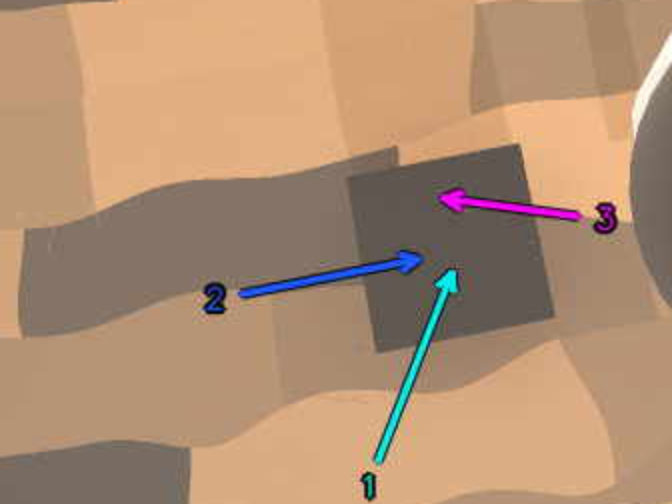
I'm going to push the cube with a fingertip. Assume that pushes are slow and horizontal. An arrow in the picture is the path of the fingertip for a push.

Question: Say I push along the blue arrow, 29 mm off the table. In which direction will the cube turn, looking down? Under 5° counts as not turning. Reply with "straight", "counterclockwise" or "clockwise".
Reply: straight
